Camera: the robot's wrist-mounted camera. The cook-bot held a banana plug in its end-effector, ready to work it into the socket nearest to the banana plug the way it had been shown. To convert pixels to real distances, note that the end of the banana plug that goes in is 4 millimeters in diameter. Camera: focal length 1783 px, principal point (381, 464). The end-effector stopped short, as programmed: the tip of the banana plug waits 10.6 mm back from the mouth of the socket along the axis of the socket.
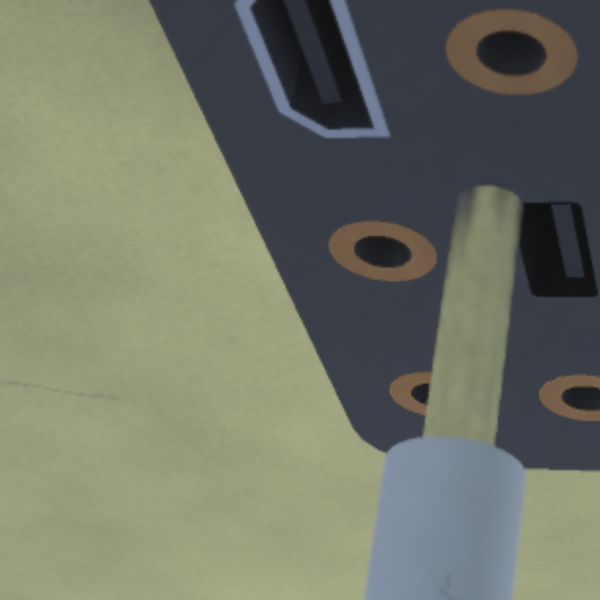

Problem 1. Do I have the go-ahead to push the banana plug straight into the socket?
Yes. It's lined up and straight, so guide it straight in.

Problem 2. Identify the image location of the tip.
(490, 196)

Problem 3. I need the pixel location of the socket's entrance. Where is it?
(511, 53)

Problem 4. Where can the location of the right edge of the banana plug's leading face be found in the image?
(514, 199)

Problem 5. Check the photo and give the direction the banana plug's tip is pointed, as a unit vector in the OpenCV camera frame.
[0.13, -0.90, 0.42]

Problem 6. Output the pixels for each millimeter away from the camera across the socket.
10.3

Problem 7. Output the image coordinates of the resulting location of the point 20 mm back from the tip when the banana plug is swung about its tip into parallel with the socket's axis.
(451, 501)

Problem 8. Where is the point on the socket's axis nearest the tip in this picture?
(492, 196)

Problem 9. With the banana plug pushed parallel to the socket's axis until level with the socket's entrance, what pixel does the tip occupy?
(509, 53)

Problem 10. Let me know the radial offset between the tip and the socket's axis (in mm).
0.2 mm
